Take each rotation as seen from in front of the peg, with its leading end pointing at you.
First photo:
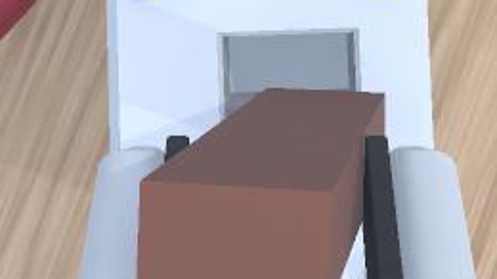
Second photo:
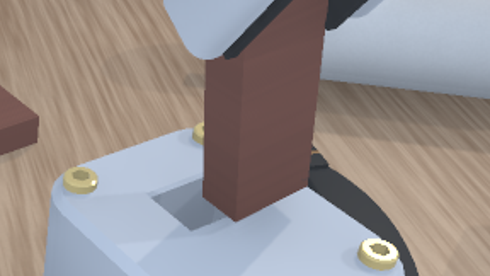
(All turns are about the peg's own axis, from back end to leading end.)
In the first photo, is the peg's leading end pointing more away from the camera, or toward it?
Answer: away

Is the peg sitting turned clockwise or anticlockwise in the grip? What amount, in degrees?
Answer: 1.4 degrees anticlockwise
